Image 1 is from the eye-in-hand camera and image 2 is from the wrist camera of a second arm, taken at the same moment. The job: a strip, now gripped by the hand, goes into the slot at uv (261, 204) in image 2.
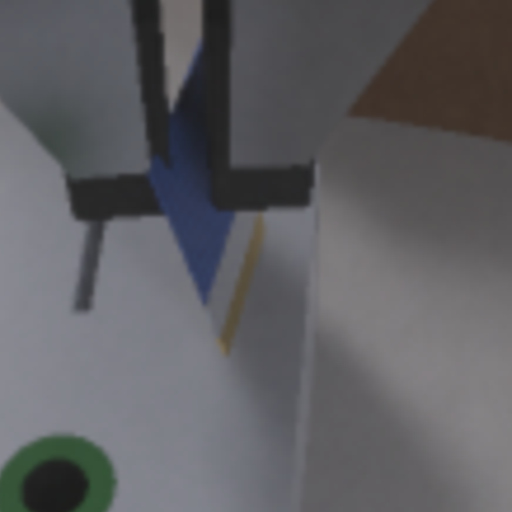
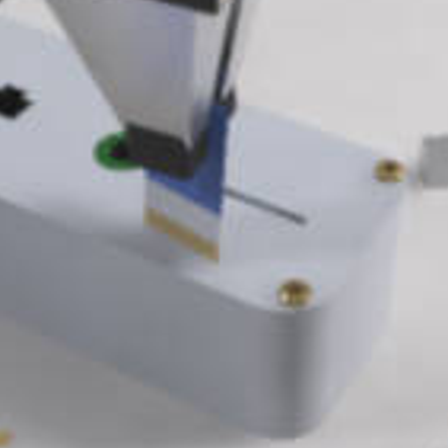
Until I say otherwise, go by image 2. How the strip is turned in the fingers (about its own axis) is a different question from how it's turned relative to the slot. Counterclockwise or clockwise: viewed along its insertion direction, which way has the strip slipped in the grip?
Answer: It has slipped clockwise in the grip.

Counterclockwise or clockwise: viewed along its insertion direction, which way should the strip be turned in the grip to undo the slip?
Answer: It should be turned counterclockwise in the grip.

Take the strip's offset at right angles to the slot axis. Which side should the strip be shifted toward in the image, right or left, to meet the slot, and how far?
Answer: Right, 15 mm

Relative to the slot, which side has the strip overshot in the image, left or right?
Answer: Left

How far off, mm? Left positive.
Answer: 15 mm

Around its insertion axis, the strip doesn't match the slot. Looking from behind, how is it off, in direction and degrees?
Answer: Clockwise by 8.1°

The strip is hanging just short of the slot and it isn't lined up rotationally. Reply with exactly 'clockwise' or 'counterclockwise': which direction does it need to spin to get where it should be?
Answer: counterclockwise

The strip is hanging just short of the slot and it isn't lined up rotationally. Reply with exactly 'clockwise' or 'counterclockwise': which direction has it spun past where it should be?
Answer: clockwise

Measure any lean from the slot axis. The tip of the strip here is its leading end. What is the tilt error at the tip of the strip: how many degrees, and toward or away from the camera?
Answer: 6.3° toward the camera

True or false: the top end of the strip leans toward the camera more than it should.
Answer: False

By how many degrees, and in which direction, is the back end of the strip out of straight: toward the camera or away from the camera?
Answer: 6.3°, away from the camera

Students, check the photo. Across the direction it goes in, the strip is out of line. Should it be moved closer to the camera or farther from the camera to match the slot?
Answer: Farther

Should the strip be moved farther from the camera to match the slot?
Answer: Yes

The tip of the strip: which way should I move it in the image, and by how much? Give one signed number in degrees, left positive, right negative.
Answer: -5.4°
